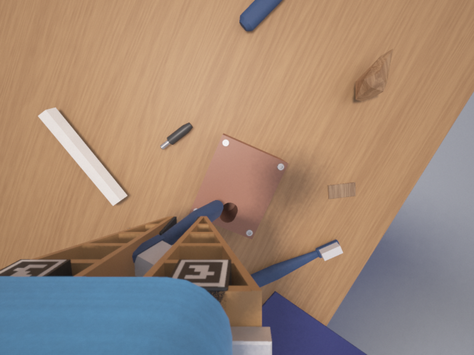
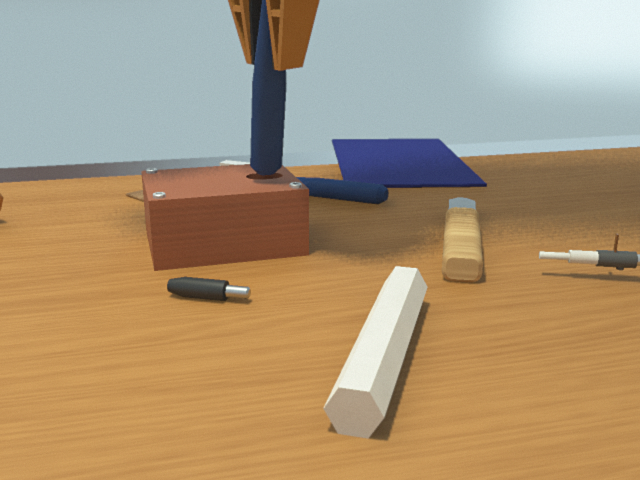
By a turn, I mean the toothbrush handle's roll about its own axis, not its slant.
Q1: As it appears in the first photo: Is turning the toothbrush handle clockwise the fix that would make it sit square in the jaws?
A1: No
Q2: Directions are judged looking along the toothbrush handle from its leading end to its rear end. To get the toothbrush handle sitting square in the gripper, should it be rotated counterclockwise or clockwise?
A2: Clockwise
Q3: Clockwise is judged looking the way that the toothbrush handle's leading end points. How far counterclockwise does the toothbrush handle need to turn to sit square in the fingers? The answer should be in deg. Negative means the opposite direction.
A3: 24
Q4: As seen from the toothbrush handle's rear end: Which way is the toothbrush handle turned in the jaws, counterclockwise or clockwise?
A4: Clockwise
